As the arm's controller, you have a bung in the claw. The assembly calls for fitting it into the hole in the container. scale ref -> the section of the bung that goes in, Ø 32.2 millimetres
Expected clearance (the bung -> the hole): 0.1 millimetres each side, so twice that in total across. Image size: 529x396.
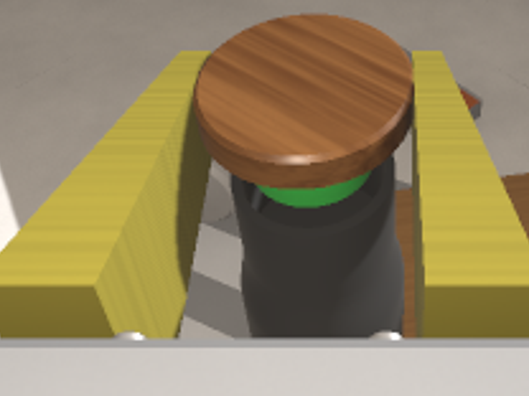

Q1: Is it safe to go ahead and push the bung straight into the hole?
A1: Yes. It's lined up and straight, so slide it straight in.

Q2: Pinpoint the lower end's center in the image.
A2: (312, 156)

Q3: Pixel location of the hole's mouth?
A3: (313, 168)

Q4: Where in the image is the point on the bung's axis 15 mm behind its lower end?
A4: (307, 108)

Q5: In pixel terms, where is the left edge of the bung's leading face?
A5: (249, 164)

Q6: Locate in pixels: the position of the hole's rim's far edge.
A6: (308, 118)

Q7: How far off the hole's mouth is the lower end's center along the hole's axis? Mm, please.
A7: 3.7 mm

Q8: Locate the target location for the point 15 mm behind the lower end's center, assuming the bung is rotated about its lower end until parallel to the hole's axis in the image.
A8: (307, 108)

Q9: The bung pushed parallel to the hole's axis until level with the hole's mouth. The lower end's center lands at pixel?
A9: (313, 168)
